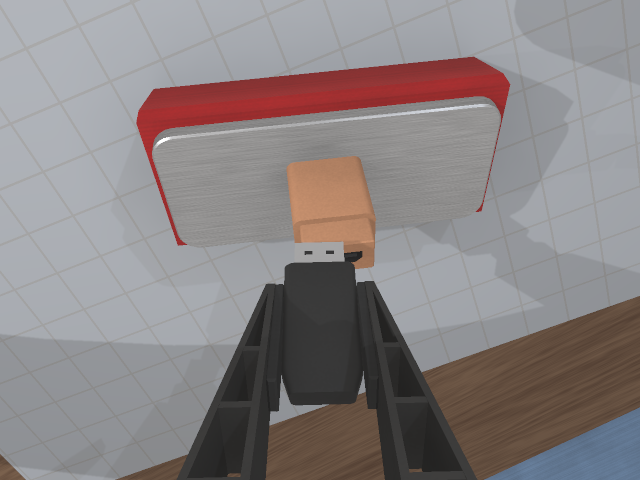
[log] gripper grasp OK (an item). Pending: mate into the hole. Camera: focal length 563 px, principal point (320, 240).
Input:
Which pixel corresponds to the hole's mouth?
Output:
(339, 258)
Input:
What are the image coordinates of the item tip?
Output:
(319, 246)
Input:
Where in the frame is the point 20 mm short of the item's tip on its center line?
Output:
(320, 301)
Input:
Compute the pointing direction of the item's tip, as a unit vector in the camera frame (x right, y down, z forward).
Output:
[-0.02, -0.73, 0.69]
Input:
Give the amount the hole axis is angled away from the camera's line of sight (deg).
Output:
49
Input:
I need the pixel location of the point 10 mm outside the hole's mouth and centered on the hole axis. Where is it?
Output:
(343, 284)
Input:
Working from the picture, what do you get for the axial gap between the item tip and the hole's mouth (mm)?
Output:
2.0
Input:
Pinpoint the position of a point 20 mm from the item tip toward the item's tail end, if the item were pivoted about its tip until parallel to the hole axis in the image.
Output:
(327, 301)
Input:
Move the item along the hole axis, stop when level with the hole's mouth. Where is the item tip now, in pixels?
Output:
(318, 241)
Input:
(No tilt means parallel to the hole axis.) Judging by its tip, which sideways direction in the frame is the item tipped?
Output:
Right
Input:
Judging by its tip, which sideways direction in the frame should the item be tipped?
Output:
Left
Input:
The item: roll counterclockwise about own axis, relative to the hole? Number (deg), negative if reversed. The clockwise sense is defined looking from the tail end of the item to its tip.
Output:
-2
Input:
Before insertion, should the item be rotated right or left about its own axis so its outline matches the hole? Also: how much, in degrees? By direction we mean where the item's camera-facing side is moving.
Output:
2 degrees left
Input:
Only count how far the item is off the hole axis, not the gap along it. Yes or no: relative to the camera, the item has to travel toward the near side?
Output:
No
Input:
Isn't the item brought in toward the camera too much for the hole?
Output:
Yes
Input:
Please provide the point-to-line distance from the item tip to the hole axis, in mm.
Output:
10.5
